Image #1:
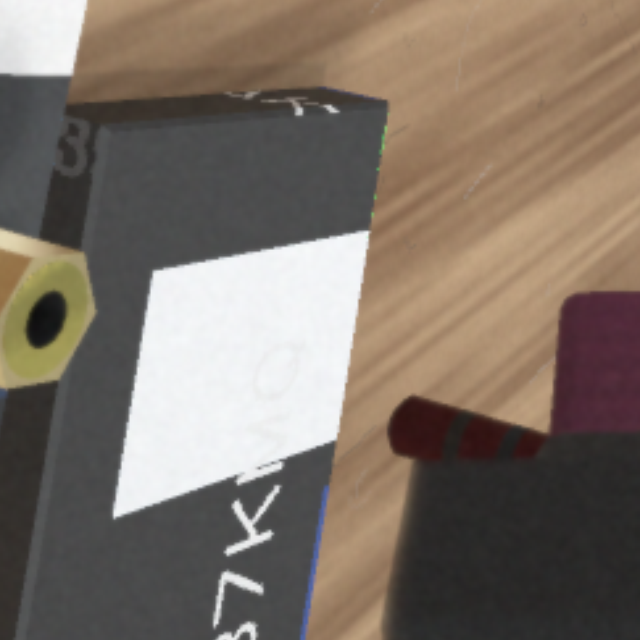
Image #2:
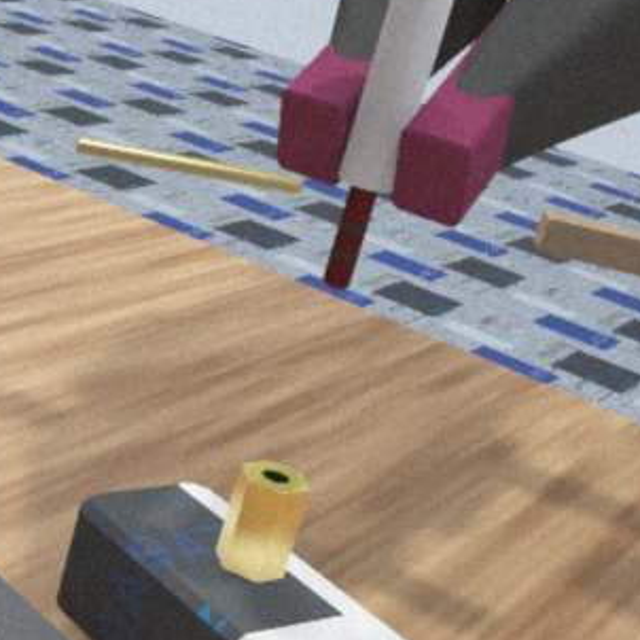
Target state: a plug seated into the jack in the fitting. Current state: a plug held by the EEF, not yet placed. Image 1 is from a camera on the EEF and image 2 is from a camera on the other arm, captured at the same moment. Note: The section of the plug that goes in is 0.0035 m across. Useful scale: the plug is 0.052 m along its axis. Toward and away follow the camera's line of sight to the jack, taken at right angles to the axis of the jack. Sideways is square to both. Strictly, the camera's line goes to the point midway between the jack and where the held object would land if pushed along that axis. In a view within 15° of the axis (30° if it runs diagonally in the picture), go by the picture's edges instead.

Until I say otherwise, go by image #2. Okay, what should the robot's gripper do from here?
It's lined up and straight, so push it straight in.
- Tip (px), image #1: (398, 422)
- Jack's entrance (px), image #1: (46, 319)
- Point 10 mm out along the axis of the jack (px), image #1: (166, 355)
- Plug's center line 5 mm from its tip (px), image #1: (470, 444)
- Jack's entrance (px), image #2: (275, 476)
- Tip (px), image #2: (334, 286)
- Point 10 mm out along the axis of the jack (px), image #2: (296, 409)
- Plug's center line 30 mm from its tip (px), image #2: (404, 58)
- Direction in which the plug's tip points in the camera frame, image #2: [-0.20, 0.92, 0.33]
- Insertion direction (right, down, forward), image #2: [-0.20, 0.92, 0.33]
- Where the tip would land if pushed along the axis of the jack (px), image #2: (276, 477)
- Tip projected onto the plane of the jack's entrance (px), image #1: (46, 317)
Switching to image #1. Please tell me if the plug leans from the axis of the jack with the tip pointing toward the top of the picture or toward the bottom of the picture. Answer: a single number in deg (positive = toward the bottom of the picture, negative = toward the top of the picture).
0
